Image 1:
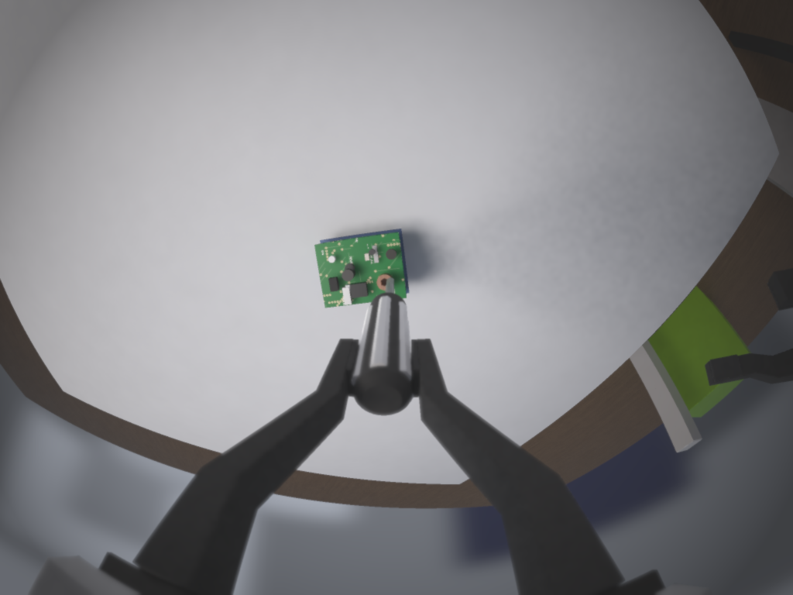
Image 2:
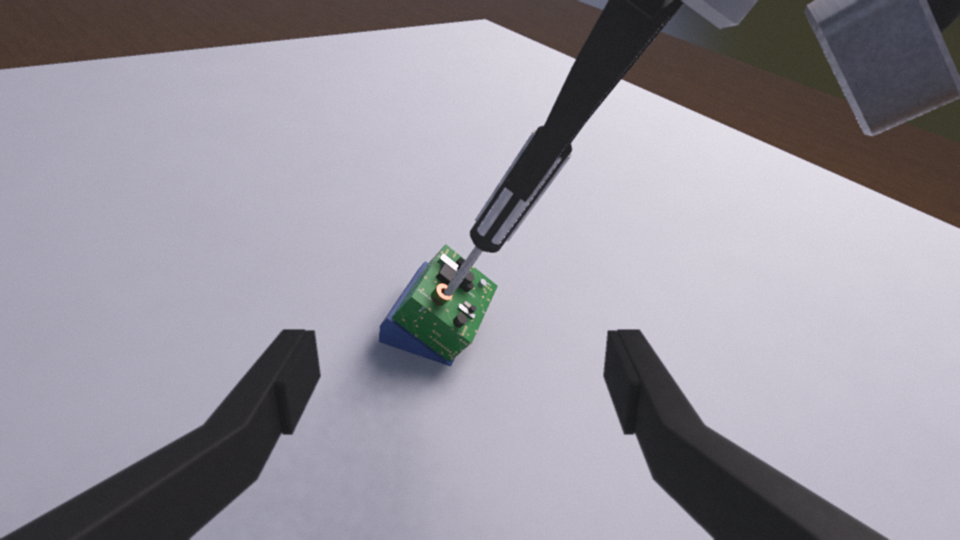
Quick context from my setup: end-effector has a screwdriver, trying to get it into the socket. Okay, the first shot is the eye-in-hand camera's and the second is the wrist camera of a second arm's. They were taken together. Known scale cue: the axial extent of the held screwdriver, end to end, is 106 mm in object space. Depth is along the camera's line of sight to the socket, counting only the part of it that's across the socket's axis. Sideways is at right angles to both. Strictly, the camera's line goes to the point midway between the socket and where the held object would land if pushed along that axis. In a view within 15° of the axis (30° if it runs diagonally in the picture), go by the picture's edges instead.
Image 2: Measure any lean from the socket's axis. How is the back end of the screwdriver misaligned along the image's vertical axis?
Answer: Tilted up

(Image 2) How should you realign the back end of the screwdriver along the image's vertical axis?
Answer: Tilt it down

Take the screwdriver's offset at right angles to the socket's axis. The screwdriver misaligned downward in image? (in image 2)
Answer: Yes

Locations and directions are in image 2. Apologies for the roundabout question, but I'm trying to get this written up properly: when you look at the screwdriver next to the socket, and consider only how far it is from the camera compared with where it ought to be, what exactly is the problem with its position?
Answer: It's too close to the camera

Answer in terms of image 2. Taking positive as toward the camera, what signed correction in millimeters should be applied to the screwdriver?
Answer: -3.3 mm

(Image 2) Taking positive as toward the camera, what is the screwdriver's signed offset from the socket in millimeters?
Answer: +3.3 mm
